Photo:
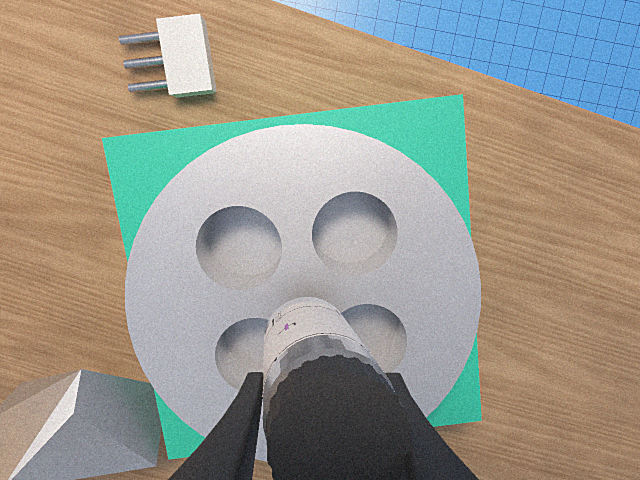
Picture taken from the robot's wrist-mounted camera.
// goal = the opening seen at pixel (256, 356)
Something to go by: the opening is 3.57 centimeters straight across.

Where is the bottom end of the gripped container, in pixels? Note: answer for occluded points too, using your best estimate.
[306, 337]
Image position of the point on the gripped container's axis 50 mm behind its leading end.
[321, 385]
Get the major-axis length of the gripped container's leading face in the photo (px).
75 px
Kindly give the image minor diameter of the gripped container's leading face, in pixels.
72 px
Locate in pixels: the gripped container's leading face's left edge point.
[269, 333]
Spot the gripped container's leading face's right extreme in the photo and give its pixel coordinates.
[342, 342]
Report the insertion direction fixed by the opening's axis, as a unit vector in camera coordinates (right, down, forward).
[-0.03, -0.19, 0.98]
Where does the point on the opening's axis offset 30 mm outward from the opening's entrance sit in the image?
[246, 392]
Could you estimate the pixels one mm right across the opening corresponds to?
2.3
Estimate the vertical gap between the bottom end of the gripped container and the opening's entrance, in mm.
16.3 mm
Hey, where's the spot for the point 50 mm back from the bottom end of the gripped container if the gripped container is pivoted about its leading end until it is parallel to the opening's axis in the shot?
[304, 406]
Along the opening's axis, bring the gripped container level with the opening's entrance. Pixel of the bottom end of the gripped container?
[306, 322]
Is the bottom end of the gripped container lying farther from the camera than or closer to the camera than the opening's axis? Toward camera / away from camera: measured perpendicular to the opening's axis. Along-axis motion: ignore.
Closer
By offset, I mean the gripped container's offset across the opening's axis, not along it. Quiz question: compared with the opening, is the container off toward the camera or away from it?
Toward it
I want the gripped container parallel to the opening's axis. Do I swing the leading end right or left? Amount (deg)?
Right, 4 degrees
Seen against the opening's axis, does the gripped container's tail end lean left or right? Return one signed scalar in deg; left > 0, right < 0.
-4
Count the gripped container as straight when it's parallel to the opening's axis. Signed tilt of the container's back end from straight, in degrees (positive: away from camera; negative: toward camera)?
-8°
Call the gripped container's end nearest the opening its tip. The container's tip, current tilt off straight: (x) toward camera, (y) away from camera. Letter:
y
